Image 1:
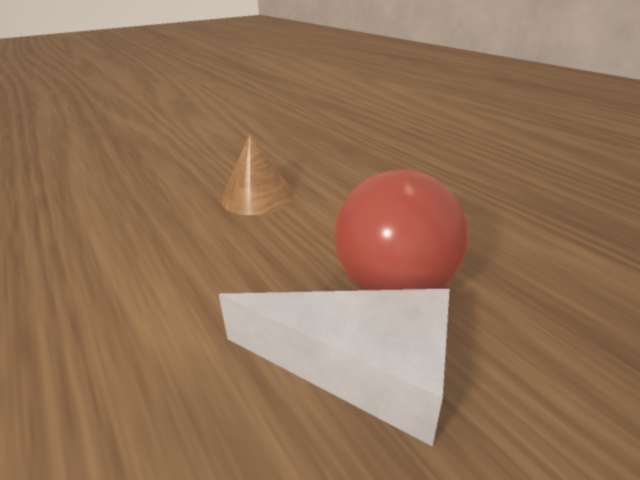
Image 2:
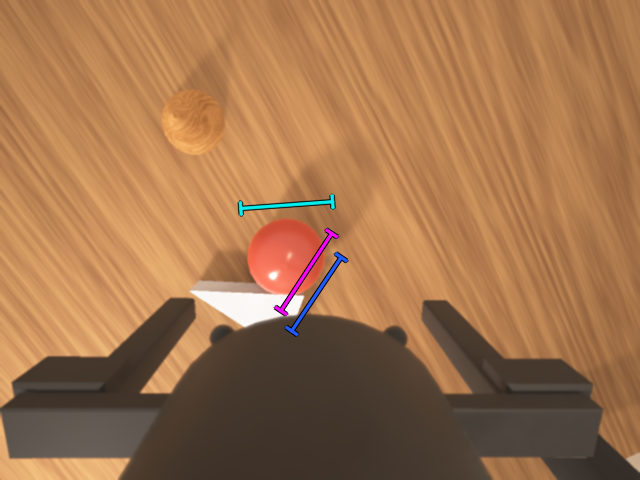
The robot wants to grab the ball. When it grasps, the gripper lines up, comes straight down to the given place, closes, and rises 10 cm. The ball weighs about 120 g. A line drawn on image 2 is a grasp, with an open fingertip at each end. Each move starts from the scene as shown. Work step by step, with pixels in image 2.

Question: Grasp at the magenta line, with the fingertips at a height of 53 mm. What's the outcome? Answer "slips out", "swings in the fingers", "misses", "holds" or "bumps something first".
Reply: Open fingertips: (280, 310) and (331, 233)
Way in: clear.
The fingers overlap it by 16 mm from their tips.
They meet a corner or a slope.
That's too steep for friction to hold.
Answer: slips out

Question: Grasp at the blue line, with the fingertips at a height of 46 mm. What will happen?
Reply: Open fingertips: (291, 330) and (341, 257)
Way in: clear.
Between the pads: nothing. They close 3 mm to the side of it.
Answer: The fingers miss it, and close on air.
